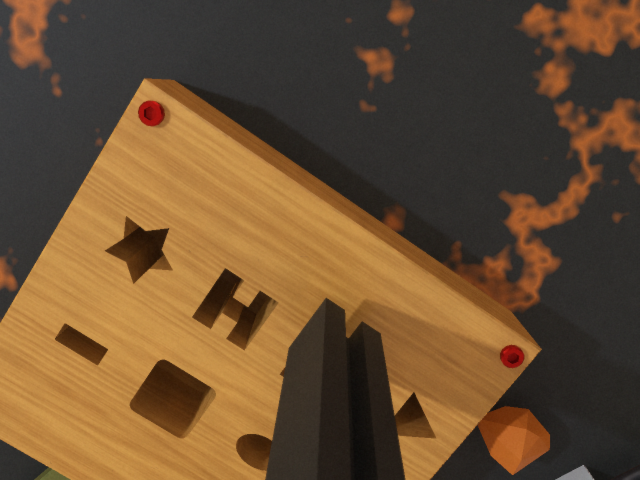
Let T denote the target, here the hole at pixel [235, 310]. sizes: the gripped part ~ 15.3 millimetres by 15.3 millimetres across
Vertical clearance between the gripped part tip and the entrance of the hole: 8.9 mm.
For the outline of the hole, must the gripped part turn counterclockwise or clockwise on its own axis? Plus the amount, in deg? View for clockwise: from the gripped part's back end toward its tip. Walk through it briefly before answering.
Across its tip, its midline runs from (307, 322) to (361, 357)
Matched to the hole, that would run from (307, 322) to (361, 357)
So it's rolled about 0°
Answer: 0°
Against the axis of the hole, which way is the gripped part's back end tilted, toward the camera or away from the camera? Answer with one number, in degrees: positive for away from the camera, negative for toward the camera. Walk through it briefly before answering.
Tip at (334, 339)
30 mm back along its center line: (333, 409)
If it were straight, that would be at (335, 407)
The difference has a component of 2.9 px away from the camera
At about 4.91 px/mm, that's 2.9 / 4.91 = 0.6 mm
Its back end leans asin(0.6 / 30) = 1° that way, so its tip points toward the camera
Answer: 1
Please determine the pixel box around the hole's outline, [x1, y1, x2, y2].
[192, 271, 278, 346]
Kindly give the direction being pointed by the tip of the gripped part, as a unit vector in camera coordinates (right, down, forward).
[0.03, -0.27, 0.96]
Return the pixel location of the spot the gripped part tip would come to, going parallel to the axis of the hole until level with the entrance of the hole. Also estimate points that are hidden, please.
(334, 325)
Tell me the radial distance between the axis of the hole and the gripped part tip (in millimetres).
24.7
